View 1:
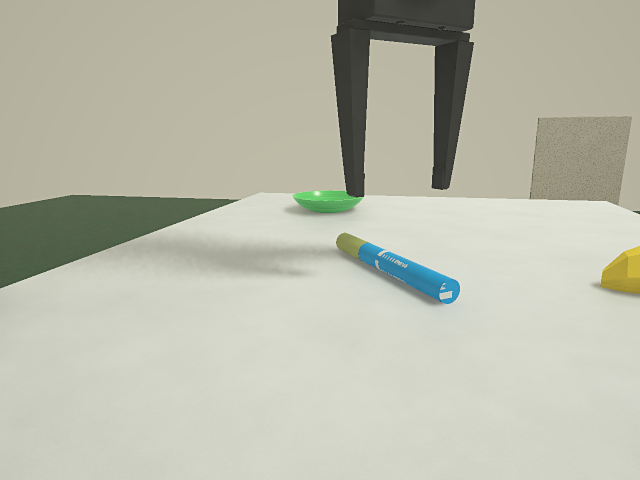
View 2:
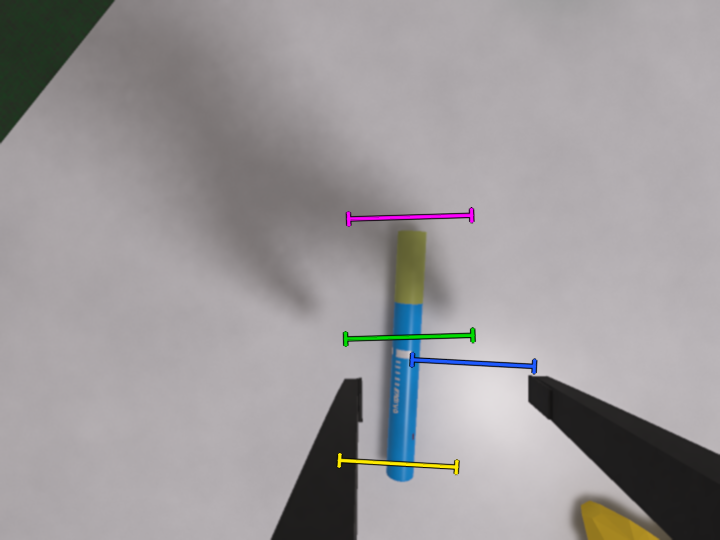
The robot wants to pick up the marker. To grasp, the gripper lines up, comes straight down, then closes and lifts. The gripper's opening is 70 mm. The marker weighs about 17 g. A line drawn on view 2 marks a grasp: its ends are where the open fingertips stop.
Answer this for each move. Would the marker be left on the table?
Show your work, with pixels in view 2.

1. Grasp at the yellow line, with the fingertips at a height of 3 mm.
Open fingertips: (339, 460) and (456, 467)
Way in: clear.
The fingers overlap it by 13 mm from their tips.
Width at the pads: 15 mm
Once gripped, the pads press on it head-on.
Weight: about 17 g
Center of mass: (405, 353), 68 mm horizontally from the middle of where it's gripped
The pads can hold that.
Answer: No.
